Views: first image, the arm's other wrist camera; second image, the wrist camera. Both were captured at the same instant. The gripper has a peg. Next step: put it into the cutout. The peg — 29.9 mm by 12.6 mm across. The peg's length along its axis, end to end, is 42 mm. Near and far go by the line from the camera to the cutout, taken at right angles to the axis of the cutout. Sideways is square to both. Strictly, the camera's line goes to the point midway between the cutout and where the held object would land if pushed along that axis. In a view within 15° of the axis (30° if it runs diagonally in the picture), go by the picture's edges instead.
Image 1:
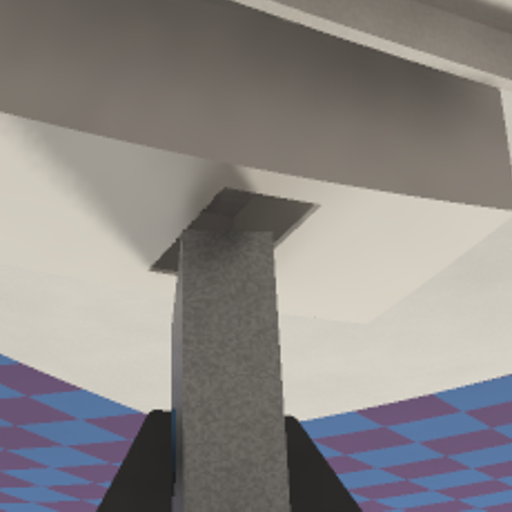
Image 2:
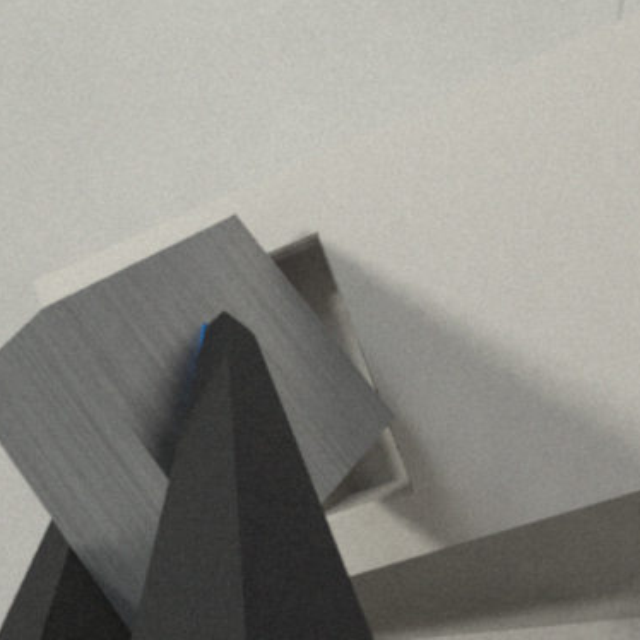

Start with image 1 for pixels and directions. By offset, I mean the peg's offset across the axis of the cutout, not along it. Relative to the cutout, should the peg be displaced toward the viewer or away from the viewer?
Toward the viewer
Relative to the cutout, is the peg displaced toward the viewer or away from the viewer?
Away from the viewer
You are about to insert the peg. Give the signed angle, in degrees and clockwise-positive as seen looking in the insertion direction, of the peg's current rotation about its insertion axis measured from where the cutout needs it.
-17°
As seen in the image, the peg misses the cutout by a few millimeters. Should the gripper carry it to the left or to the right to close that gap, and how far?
To the right, 1 mm
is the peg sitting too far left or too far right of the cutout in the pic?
too far left
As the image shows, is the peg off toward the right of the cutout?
No
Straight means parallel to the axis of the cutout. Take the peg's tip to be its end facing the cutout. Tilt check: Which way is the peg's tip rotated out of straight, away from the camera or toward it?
The tip is rotated 8° away from the camera.
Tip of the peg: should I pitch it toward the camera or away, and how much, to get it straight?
Toward, 8°
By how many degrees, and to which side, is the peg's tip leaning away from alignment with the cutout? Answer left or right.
2 degrees, left
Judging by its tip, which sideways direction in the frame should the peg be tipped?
Right
